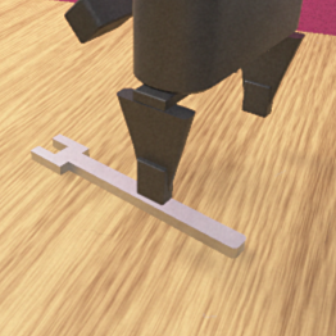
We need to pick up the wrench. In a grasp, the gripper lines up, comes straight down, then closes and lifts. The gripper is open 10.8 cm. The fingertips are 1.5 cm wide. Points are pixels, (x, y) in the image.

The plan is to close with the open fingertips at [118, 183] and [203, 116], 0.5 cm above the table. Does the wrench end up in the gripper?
No
